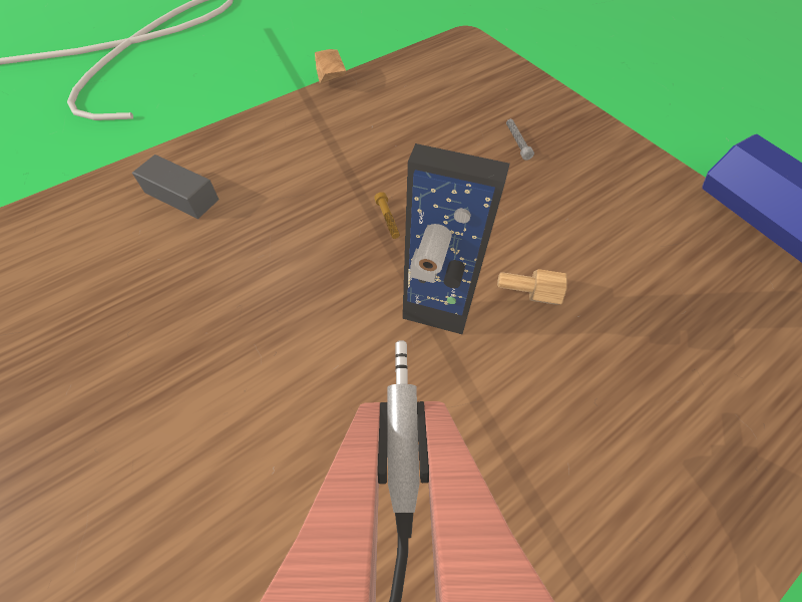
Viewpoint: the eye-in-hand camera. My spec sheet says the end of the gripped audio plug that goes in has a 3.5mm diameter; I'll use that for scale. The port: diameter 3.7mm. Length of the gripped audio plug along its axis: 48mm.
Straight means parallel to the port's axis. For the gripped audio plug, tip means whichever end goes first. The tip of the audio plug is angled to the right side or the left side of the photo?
It is angled to the left side.
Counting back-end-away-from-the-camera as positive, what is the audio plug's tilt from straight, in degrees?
7 degrees
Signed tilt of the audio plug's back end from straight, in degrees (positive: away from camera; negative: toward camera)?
+7°
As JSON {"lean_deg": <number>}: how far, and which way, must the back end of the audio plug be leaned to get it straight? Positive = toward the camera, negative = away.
{"lean_deg": 7}
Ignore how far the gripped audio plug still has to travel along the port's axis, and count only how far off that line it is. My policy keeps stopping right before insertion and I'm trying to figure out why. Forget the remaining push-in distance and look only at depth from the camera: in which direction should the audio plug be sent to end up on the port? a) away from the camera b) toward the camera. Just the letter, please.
a
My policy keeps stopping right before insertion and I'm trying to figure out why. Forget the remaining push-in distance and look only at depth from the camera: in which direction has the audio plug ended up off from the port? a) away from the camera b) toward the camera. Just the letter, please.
b
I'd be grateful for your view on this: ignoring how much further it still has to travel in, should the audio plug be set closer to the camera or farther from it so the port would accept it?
farther
